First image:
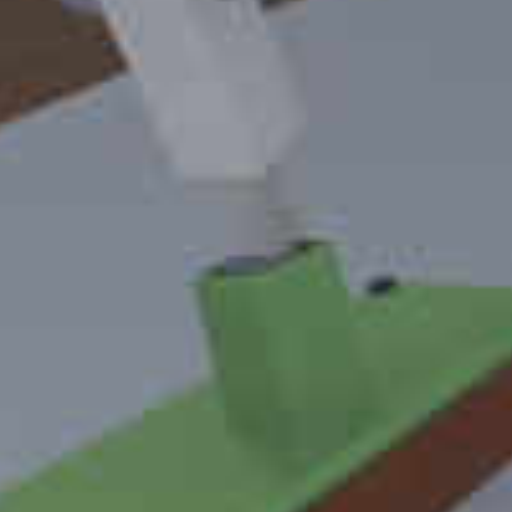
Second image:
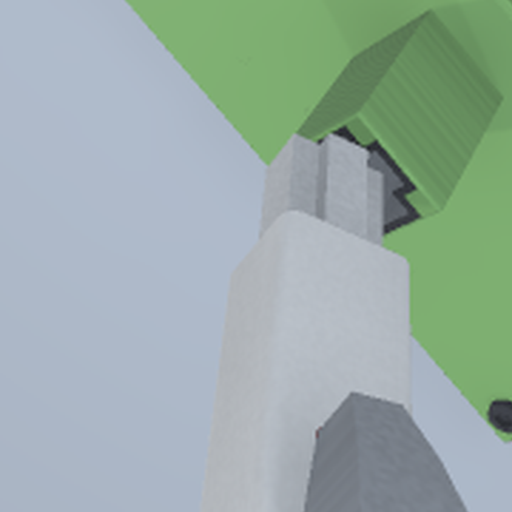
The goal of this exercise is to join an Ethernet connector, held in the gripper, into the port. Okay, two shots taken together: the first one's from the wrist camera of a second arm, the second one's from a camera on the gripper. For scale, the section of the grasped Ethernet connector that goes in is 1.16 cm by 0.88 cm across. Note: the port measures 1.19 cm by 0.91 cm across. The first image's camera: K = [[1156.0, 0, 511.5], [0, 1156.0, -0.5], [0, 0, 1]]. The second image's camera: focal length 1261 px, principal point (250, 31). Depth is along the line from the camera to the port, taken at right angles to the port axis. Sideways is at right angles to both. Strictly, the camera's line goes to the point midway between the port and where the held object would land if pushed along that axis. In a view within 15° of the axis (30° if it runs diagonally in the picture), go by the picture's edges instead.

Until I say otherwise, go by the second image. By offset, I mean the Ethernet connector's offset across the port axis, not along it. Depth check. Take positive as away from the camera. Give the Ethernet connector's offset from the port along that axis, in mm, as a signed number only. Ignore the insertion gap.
-1.5

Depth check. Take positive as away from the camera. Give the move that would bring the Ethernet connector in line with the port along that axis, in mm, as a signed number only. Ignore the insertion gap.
+1.5

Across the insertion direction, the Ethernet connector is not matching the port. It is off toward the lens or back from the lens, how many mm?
Toward the lens, 1.5 mm.

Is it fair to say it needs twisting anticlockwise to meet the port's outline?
No

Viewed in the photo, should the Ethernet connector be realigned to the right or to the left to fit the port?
Right

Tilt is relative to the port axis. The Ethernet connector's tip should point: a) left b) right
b

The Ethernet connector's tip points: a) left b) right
a

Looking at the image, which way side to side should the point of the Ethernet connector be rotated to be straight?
Right
